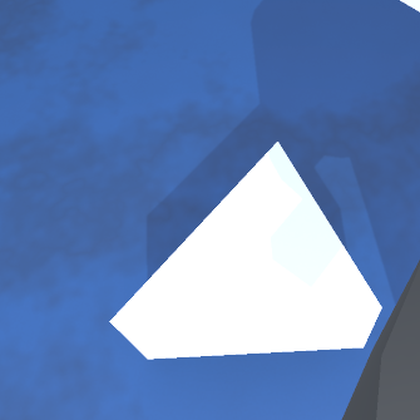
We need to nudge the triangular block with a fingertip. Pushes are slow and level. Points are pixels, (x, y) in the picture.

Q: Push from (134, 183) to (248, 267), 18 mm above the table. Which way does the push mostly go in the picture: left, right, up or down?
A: right

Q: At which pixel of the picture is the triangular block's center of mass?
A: (262, 276)

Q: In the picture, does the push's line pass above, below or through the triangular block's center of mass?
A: Through it

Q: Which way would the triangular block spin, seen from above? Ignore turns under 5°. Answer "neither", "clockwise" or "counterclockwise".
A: neither
